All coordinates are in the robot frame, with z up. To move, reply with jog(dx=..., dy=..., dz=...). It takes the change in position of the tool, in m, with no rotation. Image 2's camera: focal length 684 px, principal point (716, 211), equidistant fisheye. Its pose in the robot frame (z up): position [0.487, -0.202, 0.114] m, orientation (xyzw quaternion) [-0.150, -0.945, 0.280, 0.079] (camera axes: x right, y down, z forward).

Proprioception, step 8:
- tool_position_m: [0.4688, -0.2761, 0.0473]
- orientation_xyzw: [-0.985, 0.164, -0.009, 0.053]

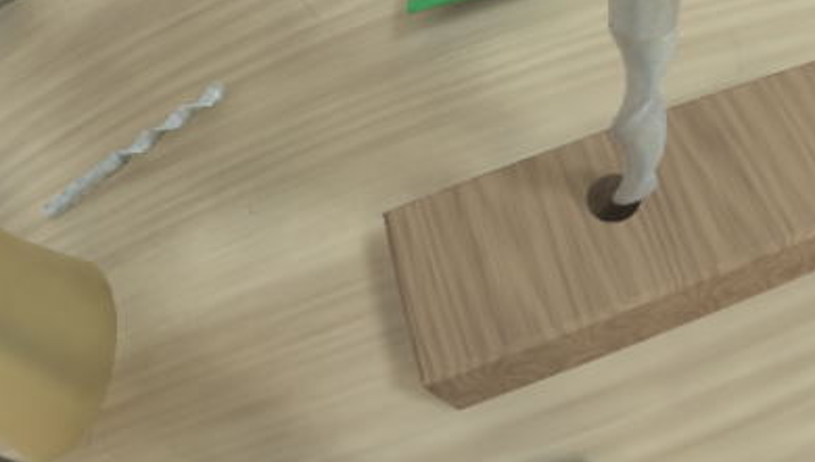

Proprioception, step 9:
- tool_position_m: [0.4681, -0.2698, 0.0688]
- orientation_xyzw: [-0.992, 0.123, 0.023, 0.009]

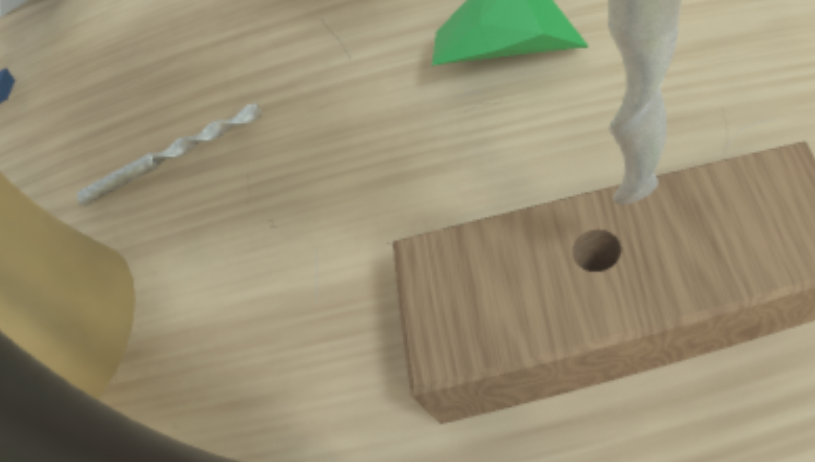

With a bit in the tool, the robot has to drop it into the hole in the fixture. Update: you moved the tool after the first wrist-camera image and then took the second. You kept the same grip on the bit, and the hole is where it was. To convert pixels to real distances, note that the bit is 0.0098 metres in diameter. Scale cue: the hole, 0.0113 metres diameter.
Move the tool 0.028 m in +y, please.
jog(dx=0.0000, dy=0.0280, dz=0.0000)
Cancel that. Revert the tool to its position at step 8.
jog(dx=0.0007, dy=-0.0063, dz=-0.0215)
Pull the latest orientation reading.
[-0.992, 0.123, 0.023, 0.009]
